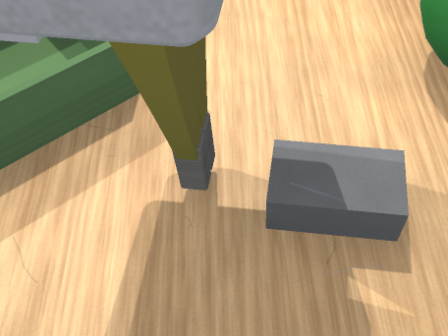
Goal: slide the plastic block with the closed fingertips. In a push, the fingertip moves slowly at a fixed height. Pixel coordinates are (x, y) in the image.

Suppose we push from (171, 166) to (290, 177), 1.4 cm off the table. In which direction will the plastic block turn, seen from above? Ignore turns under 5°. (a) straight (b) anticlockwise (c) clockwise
a
